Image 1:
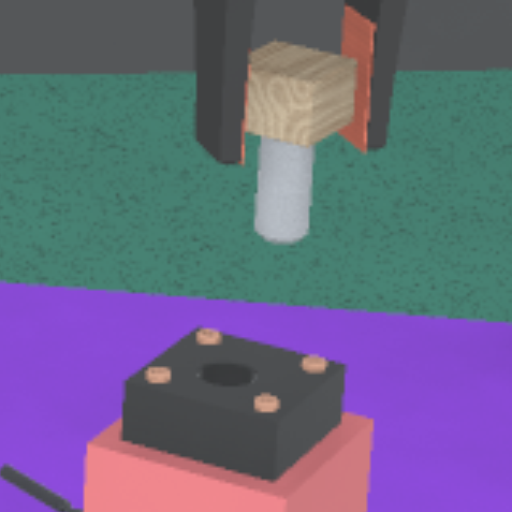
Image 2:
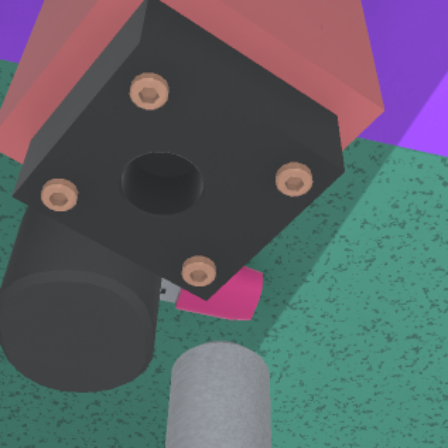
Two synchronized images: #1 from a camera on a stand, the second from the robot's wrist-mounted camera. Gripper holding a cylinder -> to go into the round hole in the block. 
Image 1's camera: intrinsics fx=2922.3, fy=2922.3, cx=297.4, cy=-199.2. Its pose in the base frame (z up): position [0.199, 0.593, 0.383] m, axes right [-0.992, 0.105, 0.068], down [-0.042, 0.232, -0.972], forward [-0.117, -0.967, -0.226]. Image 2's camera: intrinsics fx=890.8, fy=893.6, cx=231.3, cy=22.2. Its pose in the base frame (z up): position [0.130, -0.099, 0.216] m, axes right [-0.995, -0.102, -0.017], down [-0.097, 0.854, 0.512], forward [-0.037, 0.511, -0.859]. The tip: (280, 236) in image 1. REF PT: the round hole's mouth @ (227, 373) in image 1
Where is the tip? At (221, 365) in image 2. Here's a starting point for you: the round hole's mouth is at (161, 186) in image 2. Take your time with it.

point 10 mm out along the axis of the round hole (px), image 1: (229, 331)
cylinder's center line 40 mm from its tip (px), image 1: (293, 63)
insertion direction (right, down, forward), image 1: [-0.07, 0.97, 0.23]
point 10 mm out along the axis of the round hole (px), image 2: (155, 232)
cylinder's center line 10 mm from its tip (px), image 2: (218, 439)
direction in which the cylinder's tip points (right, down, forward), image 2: [0.02, -0.51, 0.86]
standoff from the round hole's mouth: 32.4 mm
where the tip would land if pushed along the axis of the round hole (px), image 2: (226, 186)
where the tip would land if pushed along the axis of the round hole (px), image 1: (271, 372)

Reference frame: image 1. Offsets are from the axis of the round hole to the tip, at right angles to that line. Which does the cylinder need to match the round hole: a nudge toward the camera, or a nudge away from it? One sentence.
It needs a nudge toward the camera.

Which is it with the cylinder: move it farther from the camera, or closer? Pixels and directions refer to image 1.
Move it closer to the camera, 2.2 mm.

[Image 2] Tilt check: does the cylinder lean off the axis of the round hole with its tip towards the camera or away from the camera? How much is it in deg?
0°

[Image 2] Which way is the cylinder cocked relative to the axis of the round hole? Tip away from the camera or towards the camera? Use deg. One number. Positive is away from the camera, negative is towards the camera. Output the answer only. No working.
0
